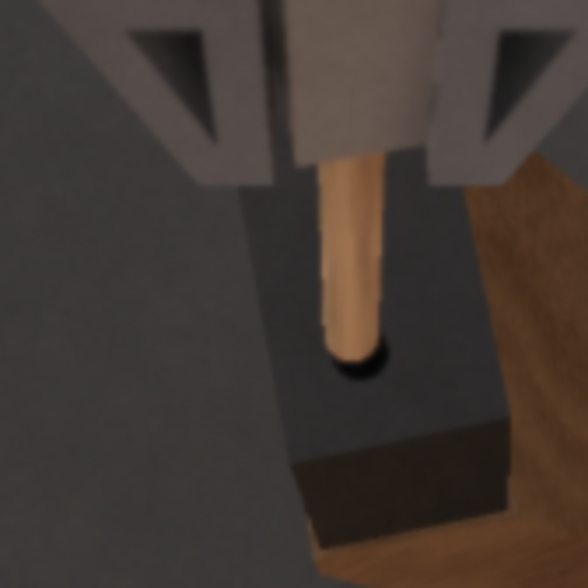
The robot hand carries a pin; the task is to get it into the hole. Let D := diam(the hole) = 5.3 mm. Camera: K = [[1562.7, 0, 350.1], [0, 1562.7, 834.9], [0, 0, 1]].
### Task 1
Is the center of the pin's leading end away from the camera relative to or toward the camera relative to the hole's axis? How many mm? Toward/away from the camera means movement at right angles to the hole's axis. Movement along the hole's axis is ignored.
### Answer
2.7 mm toward

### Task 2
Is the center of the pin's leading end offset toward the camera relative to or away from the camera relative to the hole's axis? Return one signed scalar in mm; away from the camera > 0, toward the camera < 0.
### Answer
-2.7

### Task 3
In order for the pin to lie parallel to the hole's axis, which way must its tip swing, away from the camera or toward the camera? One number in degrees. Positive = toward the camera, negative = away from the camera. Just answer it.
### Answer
+1

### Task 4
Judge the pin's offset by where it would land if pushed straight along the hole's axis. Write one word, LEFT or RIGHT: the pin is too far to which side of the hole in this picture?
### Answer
LEFT

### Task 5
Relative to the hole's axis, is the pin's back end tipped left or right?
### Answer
right

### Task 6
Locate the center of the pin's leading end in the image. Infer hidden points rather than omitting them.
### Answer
[351, 337]

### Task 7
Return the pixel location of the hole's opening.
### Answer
[361, 352]

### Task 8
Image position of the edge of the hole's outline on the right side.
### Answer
[388, 346]

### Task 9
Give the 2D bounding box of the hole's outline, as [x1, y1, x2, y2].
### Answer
[334, 326, 388, 378]

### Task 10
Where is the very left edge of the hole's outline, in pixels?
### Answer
[334, 358]

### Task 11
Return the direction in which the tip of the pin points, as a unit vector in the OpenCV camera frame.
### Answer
[0.00, 0.12, 0.99]

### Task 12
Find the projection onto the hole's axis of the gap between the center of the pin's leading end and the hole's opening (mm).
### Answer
9.3

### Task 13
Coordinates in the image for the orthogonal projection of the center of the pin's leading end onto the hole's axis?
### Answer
[352, 308]

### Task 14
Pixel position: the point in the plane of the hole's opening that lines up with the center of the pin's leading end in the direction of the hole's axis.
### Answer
[360, 380]
